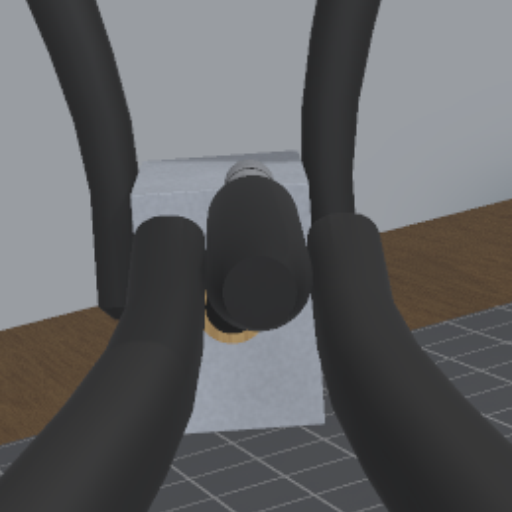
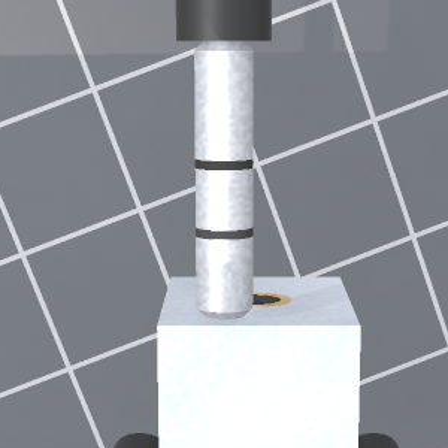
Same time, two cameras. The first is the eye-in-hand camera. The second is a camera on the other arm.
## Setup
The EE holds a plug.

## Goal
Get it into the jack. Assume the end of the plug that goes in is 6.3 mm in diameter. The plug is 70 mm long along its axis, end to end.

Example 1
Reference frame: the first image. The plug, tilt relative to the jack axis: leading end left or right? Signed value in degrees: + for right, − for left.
0

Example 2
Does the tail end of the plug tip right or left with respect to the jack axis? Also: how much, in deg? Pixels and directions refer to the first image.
0°

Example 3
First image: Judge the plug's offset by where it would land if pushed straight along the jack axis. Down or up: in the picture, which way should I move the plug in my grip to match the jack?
down

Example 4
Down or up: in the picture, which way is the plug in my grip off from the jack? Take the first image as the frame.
up
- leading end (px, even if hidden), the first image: x=249, y=183
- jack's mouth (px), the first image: x=232, y=307
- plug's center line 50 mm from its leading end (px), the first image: x=255, y=252
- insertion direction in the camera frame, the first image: [0.00, -0.10, 1.00]
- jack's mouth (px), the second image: x=252, y=299
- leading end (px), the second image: x=224, y=315
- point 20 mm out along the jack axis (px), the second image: x=253, y=136
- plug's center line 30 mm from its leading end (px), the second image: x=223, y=41
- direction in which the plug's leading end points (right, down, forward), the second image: [0.00, 0.97, 0.23]
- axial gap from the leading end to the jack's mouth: 1.3 mm
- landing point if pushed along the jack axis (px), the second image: x=224, y=326
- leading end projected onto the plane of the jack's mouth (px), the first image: x=249, y=181
